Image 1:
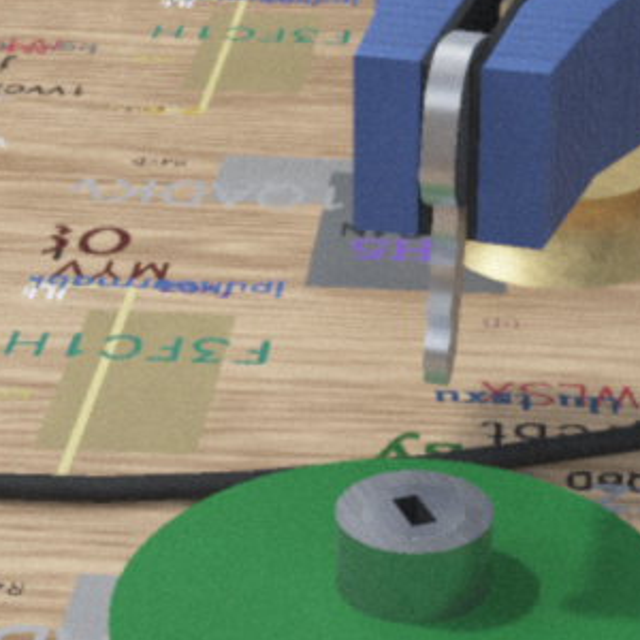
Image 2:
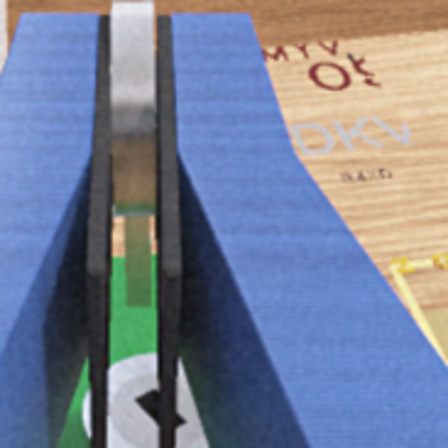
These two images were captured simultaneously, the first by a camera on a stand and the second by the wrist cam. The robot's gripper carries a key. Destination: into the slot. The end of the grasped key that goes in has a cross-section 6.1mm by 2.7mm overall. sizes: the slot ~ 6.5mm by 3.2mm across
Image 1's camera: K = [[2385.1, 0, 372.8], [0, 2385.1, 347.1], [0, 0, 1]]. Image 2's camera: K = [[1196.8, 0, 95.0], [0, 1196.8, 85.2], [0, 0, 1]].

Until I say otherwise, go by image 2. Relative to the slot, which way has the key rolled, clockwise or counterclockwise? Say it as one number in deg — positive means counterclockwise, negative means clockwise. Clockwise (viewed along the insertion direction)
-36
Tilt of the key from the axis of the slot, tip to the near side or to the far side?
far side
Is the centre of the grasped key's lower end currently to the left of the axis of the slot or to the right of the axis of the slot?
left
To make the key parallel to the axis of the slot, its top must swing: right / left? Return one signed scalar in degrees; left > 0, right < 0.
-1
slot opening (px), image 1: (414, 510)
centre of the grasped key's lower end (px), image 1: (436, 381)
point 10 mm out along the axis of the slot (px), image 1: (415, 436)
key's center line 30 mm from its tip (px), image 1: (458, 121)
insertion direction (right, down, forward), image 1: [0.00, 0.89, 0.46]
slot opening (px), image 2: (160, 411)
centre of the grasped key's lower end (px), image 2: (139, 300)
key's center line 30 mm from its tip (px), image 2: (134, 110)
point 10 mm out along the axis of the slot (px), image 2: (161, 352)
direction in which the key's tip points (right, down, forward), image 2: [0.04, 0.72, 0.69]
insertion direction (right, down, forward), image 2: [0.01, 0.83, 0.56]
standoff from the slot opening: 17.7 mm
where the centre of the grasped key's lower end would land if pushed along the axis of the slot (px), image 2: (138, 408)
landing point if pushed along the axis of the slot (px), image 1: (434, 515)
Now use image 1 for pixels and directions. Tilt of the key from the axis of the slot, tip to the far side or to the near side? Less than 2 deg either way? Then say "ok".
near side
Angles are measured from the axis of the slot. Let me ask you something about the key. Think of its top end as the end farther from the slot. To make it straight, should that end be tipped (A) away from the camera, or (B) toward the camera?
B
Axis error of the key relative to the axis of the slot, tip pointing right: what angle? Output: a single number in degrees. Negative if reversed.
-4
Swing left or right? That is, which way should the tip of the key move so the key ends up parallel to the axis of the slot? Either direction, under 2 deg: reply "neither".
right
